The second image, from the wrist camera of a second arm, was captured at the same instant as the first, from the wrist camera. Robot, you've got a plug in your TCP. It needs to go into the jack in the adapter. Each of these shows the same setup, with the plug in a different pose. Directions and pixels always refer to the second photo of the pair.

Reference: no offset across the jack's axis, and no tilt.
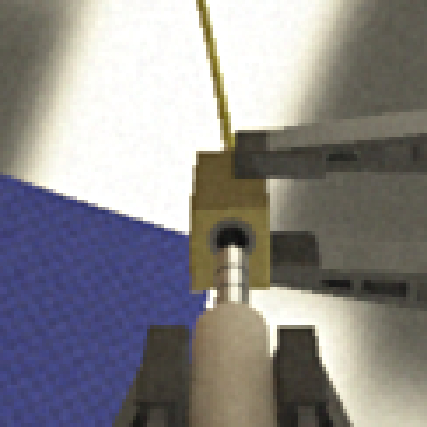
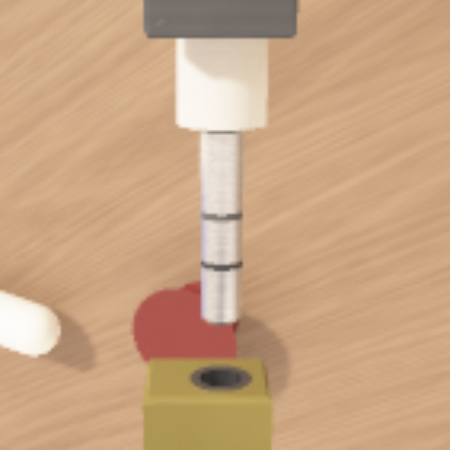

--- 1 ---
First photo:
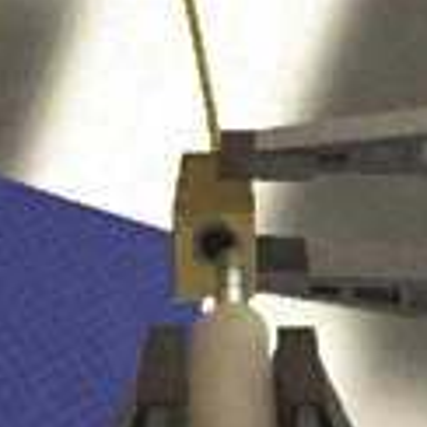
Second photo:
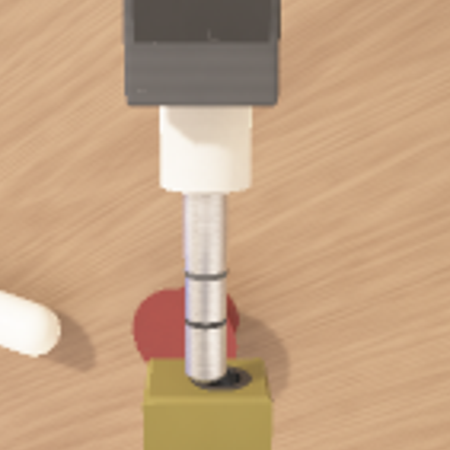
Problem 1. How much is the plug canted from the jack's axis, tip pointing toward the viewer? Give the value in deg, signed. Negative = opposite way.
0.0

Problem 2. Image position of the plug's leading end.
[205, 376]

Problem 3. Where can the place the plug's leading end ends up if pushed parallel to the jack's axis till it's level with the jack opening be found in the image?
[205, 386]

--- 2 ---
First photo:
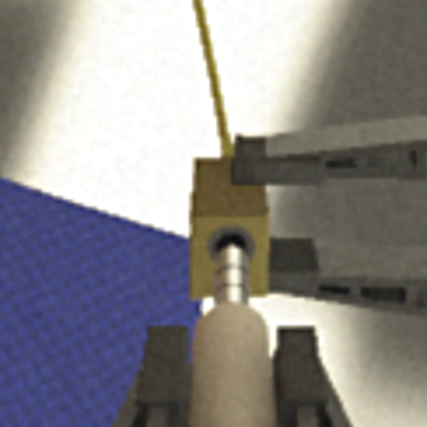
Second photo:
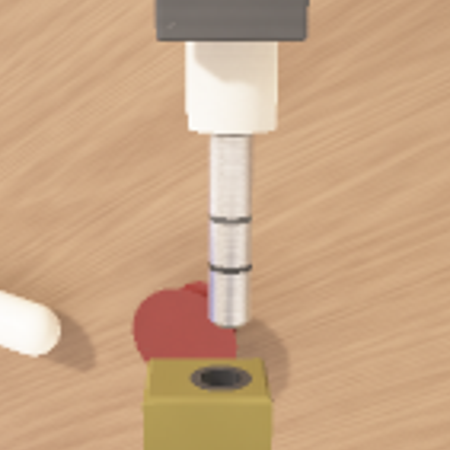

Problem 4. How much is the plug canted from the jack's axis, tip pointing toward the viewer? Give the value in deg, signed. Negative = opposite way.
+0.4

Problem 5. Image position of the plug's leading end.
[230, 323]

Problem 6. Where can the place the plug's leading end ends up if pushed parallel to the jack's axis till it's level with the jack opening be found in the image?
[229, 378]

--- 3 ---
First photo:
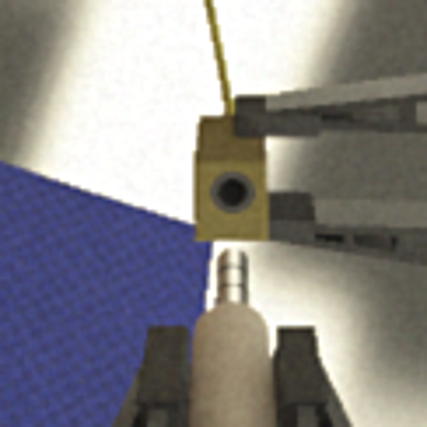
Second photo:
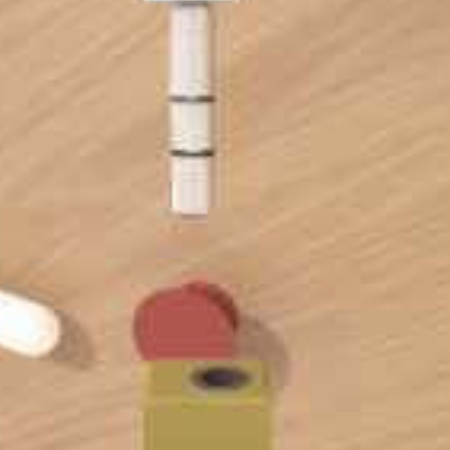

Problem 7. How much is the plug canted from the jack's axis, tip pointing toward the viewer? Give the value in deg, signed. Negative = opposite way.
0.0

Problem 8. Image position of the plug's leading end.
[193, 215]

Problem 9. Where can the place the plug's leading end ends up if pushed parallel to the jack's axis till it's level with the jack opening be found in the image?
[194, 377]

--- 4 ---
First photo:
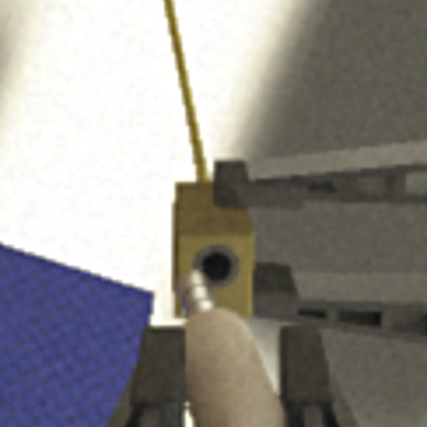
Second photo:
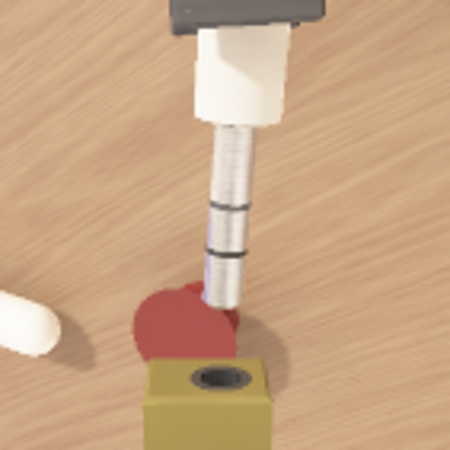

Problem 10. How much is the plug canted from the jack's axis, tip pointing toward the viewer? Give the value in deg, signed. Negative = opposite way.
-4.0

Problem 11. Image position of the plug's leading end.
[222, 304]

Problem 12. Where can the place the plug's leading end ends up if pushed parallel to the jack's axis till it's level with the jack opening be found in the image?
[221, 365]

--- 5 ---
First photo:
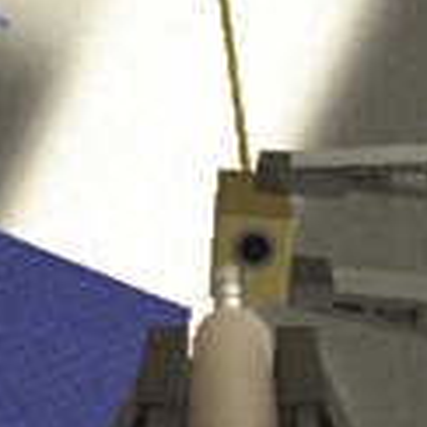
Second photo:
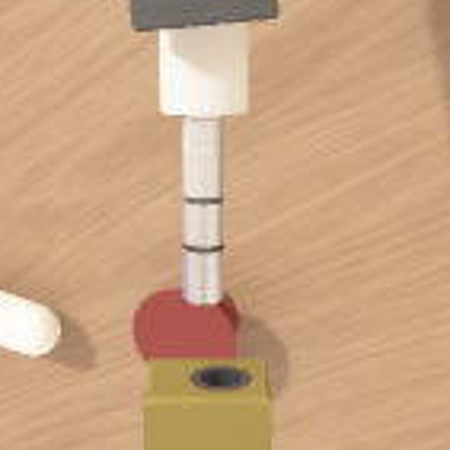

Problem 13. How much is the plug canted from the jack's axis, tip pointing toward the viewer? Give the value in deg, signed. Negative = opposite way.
0.0

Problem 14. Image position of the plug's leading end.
[203, 302]

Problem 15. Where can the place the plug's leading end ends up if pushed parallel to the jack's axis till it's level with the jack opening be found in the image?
[204, 366]
